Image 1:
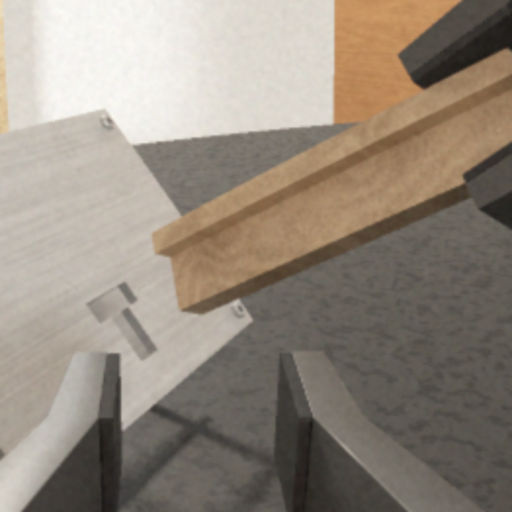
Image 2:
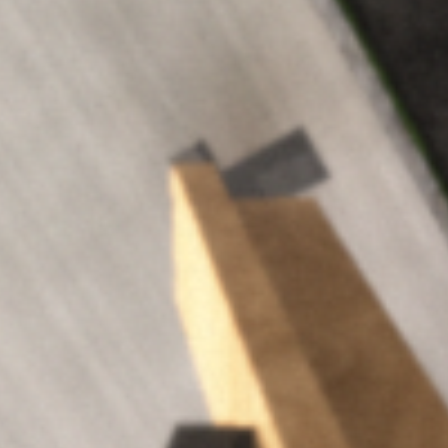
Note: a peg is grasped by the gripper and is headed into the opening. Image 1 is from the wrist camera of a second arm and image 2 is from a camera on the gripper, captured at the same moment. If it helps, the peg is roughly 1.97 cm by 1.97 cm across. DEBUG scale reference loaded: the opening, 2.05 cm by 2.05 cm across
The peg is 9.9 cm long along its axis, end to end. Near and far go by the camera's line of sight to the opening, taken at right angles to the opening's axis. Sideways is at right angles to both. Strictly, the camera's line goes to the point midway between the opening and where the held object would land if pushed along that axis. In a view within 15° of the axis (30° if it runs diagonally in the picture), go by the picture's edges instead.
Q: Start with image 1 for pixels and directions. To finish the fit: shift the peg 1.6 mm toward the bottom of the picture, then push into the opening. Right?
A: No. Tilt the peg's back end 8 deg toward the top of the picture and 6 deg further from the camera, pivoting on its tip. Roll it 29 deg anticlockwise, as seen from its back end. Then make that move, and slide it straight in.
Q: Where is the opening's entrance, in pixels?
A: [128, 323]
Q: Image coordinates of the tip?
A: [184, 276]
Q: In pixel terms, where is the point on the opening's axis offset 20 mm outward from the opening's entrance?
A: [180, 286]
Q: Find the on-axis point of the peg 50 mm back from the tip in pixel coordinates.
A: [346, 198]
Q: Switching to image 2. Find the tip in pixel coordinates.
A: [244, 229]
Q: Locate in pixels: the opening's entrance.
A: [259, 184]
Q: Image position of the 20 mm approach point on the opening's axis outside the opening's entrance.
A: [255, 219]
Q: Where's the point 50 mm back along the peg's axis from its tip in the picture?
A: [306, 360]
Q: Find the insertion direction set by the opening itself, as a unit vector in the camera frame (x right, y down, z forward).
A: [0.01, -0.38, 0.93]
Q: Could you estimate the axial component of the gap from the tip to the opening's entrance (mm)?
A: 22.7 mm
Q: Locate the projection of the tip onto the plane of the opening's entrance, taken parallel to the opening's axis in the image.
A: [250, 188]
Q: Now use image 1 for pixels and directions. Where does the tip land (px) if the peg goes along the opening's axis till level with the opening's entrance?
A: [124, 318]
